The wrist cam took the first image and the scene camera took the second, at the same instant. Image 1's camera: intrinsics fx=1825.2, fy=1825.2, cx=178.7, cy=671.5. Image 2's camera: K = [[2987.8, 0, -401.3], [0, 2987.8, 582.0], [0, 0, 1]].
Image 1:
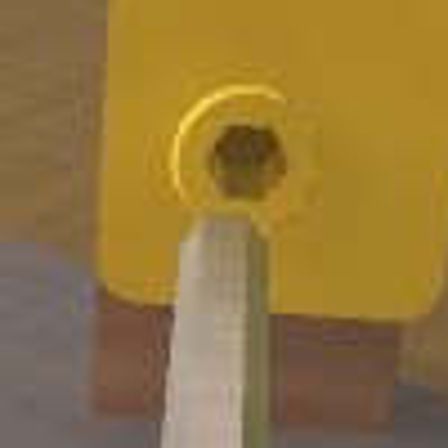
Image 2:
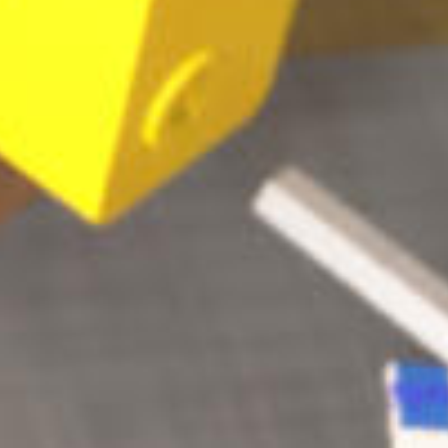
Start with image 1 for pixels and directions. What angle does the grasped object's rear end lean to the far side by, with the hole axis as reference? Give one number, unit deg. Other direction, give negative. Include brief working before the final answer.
If it were straight, the grasped object would be seen about 23° from end-on
It's seen about 24° from end-on
Its rear end leans 24 - 23 = 1° to the far side, so its tip points to the near side
Answer: 1
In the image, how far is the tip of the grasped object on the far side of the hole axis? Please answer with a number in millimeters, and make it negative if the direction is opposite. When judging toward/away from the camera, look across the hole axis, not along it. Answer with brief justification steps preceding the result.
Image 1: tip at (225, 246), hole at (246, 163)
Image 2: tip at (272, 189), hole at (190, 102)
Let g be the gap along the axis, d the offset away from image 1's camera, and s the offset to the right in image 1
s ≈ -2.5 mm
In image 1 it looks 7.3 mm out along the axis: 0.35 g + 0.94 d + 0.02 s = 7.3
In image 2 it looks 15.3 mm out along the axis: 0.93 g + 0.3 d + 0.21 s = 15.3
Solving: g = 16.5 mm, d = 1.7 mm
Answer: 1.7
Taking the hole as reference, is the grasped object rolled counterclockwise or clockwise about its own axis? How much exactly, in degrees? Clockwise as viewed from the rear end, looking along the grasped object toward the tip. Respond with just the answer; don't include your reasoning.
4 degrees counterclockwise
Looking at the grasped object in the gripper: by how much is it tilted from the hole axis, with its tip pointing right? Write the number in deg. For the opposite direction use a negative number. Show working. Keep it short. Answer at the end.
Tip at (225, 246)
30 mm back along its center line: (217, 399)
If it were straight, that would be at (229, 393)
The difference has a component of 12.5 px left
At about 12.46 px/mm, that's 12.5 / 12.46 = 1.0 mm
Its rear end leans asin(1.0 / 30) = 2° that way, so its tip points right
Answer: 2
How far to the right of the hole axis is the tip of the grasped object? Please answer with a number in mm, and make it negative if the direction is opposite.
-2.5
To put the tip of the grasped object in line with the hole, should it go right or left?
Right
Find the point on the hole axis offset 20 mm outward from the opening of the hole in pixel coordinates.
(251, 242)
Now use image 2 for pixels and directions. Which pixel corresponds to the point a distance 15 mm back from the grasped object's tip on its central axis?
(361, 257)
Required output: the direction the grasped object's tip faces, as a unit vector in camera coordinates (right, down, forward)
[-0.66, -0.63, 0.41]
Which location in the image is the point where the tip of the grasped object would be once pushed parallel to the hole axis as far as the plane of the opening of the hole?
(176, 121)
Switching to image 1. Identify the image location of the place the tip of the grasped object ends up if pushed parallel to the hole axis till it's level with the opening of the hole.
(223, 182)
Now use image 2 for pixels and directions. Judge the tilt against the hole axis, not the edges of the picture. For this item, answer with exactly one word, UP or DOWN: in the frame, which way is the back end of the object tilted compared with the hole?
DOWN
